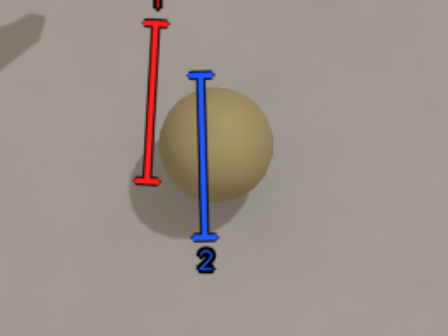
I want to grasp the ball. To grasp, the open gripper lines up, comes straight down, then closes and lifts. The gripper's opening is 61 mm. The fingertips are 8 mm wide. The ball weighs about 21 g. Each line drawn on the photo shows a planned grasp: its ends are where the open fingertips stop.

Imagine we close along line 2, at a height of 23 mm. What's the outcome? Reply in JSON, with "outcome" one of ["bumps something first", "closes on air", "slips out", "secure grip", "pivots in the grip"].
{"outcome": "secure grip"}
